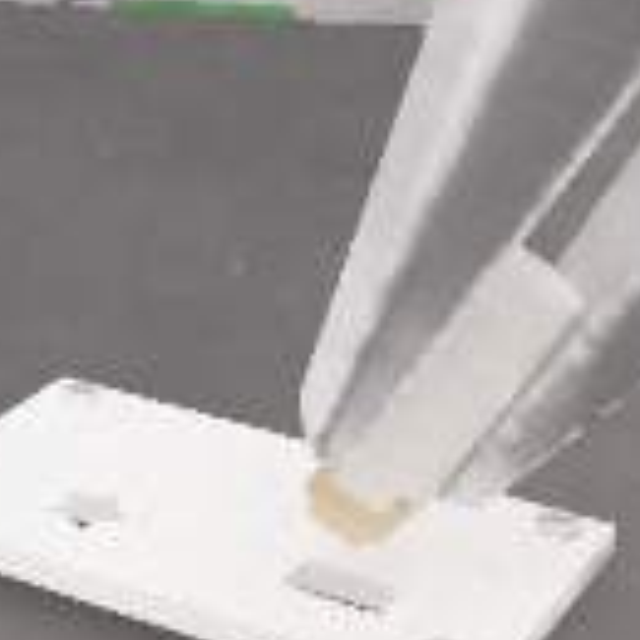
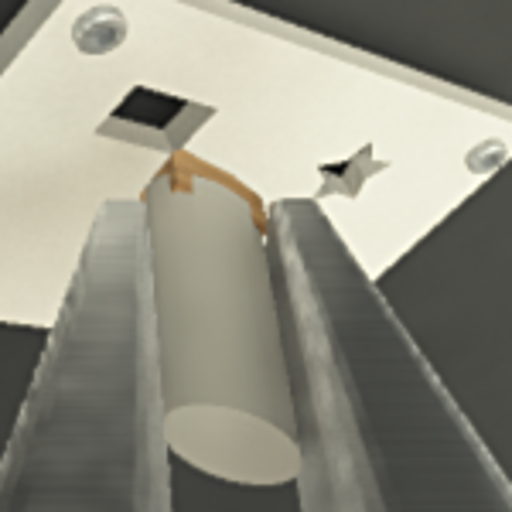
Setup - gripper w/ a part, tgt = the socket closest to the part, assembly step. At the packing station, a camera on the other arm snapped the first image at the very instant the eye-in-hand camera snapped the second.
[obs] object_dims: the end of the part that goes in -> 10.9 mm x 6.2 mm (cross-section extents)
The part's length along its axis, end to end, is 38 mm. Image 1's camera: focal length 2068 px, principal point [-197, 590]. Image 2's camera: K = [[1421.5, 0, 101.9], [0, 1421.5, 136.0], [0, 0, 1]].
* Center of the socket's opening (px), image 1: [341, 586]
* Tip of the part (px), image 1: [336, 524]
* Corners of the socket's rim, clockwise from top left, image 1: [277, 583], [304, 558], [404, 589], [379, 615]
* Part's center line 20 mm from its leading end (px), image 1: [431, 398]
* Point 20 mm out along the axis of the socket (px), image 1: [366, 429]
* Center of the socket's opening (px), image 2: [156, 121]
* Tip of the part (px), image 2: [198, 173]
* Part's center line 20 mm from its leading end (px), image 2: [214, 299]
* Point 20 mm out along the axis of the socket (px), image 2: [229, 268]
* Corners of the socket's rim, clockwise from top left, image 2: [136, 84], [218, 109], [175, 155], [92, 133]
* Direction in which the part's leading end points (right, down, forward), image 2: [-0.02, -0.56, 0.83]
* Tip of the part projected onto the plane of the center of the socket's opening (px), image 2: [170, 117]
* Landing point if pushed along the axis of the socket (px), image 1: [327, 586]
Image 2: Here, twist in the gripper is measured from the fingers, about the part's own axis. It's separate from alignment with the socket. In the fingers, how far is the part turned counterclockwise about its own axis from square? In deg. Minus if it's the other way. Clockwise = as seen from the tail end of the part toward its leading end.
-32
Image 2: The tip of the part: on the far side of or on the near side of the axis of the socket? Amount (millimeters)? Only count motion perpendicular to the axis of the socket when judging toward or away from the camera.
0.6 mm to the far side
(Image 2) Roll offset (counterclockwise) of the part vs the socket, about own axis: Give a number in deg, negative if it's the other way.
3
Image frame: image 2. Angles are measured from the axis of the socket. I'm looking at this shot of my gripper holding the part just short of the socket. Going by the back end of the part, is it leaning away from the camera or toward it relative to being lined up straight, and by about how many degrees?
Toward the camera, 22°
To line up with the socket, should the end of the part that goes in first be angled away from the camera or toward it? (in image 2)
toward
